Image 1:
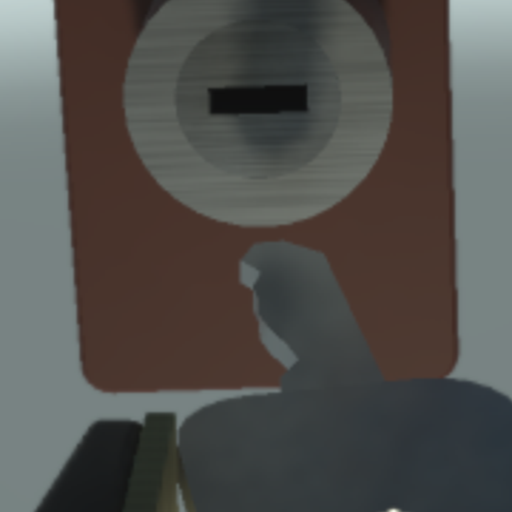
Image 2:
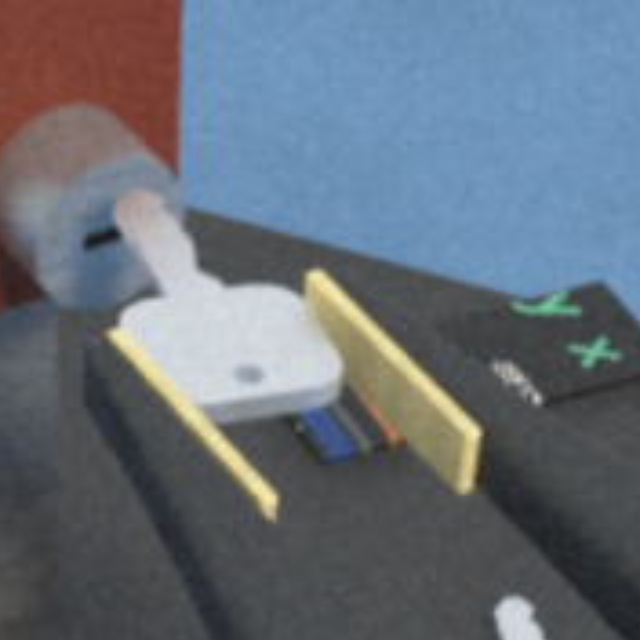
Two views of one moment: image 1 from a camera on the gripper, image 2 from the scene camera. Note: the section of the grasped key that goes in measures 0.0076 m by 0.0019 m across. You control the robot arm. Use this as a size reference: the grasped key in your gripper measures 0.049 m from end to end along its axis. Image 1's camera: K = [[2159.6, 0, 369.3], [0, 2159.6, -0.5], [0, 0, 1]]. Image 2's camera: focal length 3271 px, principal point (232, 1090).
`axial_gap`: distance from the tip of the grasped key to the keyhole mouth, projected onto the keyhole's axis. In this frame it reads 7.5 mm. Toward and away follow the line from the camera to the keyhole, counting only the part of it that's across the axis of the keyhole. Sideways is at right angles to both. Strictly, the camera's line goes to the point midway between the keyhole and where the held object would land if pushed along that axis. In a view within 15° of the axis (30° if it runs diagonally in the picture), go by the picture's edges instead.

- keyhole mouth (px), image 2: (111, 234)
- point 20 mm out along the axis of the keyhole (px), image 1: (244, 179)
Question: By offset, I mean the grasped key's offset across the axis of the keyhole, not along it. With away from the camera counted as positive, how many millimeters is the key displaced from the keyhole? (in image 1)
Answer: 10.1 mm
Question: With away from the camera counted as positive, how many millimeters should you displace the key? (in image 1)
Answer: -10.1 mm
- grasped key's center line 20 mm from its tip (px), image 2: (184, 278)
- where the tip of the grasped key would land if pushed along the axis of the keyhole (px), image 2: (106, 166)
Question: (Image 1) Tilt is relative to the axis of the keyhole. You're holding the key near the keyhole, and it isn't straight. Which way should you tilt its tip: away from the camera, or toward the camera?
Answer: away
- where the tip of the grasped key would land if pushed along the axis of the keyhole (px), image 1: (273, 220)
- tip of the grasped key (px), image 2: (135, 196)
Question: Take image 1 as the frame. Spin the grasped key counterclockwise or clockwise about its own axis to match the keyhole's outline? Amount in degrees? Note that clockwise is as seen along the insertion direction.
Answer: 2.1° counterclockwise
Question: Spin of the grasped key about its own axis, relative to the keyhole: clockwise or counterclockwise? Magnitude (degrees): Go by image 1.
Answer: 2.1° clockwise
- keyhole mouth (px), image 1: (258, 99)
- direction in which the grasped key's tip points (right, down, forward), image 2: [-0.32, -0.68, 0.66]
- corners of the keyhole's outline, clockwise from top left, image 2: (83, 235), (138, 218), (138, 234), (83, 251)
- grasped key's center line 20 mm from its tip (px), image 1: (317, 367)
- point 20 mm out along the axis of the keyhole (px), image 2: (189, 317)
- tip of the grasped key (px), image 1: (269, 252)
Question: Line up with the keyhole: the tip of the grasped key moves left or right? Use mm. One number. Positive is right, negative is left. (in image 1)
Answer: -2.7
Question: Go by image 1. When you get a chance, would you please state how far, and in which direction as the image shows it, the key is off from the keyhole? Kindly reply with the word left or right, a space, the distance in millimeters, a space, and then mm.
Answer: right 2.7 mm
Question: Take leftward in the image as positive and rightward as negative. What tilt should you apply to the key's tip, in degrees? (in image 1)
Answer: -12.9°
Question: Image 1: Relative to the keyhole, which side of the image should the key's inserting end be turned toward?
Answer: Right
